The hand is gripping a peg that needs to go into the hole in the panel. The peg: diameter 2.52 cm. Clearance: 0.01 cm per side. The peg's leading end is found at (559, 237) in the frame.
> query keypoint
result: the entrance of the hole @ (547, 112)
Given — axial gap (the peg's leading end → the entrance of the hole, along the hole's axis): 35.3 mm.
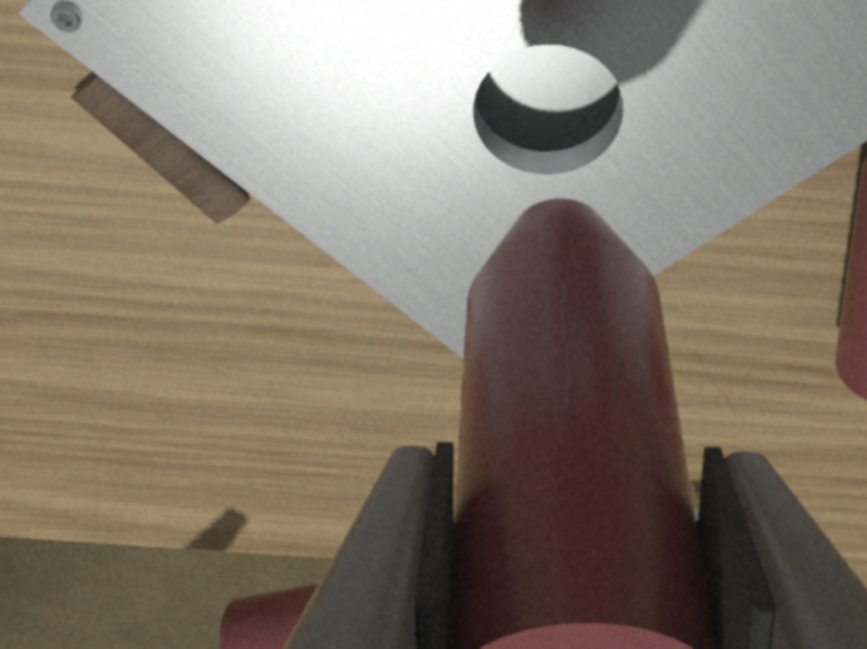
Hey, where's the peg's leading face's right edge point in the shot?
(607, 235)
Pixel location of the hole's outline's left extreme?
(472, 116)
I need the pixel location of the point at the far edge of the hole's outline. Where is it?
(550, 174)
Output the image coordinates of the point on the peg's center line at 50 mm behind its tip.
(574, 536)
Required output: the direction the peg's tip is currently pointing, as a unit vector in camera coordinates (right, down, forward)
[0.01, -0.61, 0.79]
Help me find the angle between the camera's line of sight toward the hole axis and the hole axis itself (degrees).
32°
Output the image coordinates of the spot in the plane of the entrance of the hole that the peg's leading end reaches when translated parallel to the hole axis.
(553, 106)
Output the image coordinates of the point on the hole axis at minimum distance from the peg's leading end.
(552, 243)
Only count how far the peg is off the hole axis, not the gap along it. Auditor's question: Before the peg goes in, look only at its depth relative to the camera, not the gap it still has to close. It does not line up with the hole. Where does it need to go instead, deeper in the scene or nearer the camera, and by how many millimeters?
Deeper in the scene, 1.1 mm
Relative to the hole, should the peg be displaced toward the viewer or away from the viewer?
Away from the viewer
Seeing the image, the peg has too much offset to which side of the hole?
The right
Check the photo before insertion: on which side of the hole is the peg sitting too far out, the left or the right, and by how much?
The right, 1.0 mm
